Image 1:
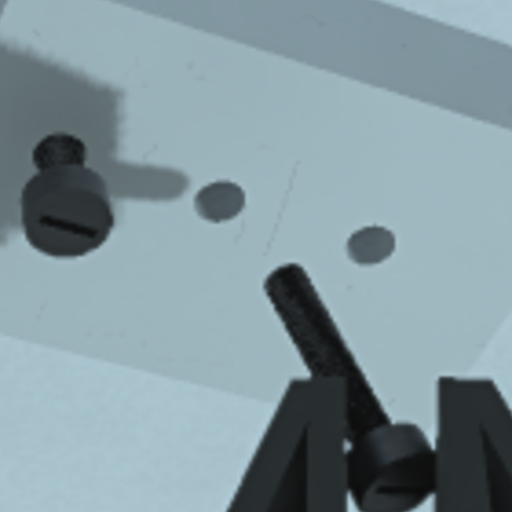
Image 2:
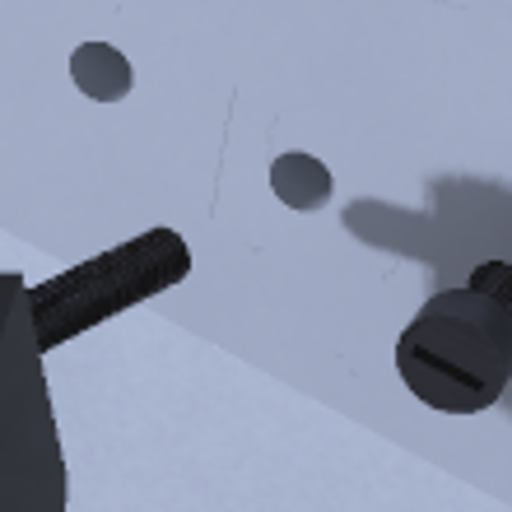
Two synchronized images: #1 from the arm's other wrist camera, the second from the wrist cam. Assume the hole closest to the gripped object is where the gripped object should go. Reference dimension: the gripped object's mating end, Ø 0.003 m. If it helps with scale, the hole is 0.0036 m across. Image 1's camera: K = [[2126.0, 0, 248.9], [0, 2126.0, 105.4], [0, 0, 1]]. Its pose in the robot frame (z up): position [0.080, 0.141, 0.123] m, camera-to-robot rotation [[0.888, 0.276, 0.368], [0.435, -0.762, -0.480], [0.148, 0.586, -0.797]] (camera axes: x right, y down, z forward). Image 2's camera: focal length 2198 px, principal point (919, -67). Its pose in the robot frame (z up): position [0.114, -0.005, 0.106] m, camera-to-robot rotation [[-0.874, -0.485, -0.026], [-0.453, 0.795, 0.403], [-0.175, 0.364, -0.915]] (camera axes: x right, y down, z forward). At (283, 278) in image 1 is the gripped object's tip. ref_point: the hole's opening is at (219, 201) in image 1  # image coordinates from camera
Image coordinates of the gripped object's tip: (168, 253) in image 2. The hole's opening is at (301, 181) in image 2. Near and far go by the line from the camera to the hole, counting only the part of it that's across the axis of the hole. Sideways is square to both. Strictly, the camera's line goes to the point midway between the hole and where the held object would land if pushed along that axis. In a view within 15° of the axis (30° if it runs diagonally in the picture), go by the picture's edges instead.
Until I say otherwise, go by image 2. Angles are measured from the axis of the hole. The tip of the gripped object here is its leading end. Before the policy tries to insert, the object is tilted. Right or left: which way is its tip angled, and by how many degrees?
Right, 14.5 degrees
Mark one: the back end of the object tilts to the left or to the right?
left
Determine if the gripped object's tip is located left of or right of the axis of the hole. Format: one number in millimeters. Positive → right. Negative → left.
-2.3
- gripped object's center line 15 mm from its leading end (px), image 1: (380, 451)
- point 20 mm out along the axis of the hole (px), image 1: (265, 408)
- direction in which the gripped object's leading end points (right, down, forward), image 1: [-0.37, -0.64, 0.67]
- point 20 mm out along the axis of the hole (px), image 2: (103, 395)
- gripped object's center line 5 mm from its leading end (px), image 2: (93, 291)
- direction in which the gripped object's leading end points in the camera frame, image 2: [0.40, -0.23, 0.89]
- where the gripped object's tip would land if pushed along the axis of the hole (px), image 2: (246, 174)
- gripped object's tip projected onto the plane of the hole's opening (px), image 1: (264, 198)
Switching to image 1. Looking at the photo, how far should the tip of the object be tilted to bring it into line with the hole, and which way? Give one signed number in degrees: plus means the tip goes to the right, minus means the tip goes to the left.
12.2°
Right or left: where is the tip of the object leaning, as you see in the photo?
left
